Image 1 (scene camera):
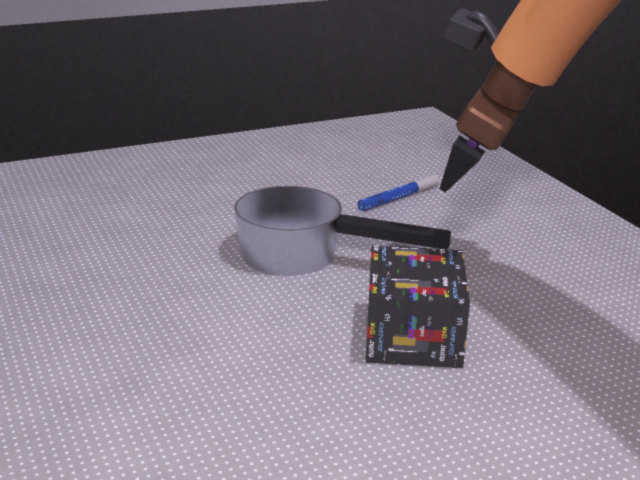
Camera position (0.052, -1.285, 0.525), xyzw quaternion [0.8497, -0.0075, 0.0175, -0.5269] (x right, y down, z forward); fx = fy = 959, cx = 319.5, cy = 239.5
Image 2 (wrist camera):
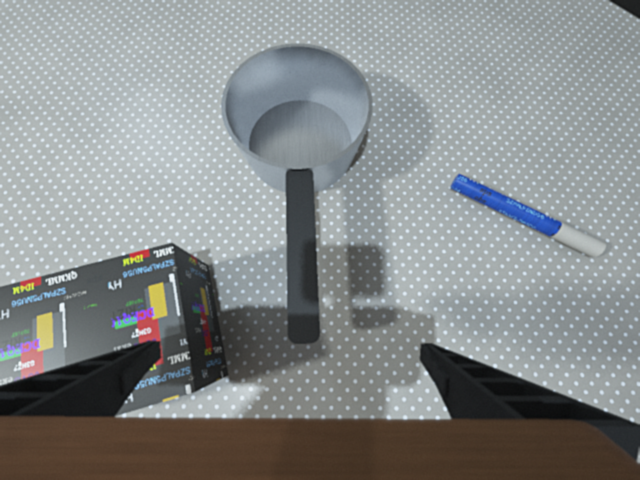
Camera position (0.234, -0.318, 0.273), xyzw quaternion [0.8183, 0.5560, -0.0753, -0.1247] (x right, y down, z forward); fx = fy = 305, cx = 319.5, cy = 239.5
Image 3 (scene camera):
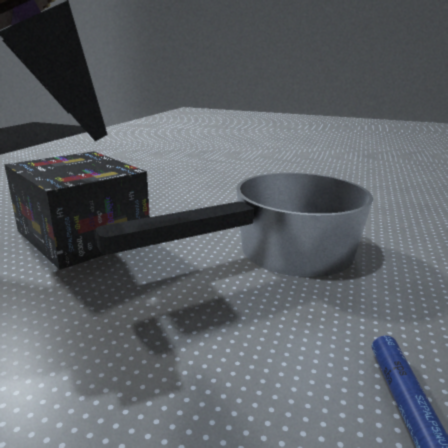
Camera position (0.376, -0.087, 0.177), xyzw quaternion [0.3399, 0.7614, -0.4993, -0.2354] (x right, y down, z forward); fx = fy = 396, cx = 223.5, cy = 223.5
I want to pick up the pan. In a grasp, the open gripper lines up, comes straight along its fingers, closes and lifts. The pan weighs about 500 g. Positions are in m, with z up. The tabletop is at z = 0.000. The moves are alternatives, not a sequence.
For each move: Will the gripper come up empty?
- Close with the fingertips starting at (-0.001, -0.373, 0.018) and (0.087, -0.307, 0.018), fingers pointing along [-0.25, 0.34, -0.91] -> Yes
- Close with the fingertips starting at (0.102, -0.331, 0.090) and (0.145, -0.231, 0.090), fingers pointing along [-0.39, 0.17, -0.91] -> Yes
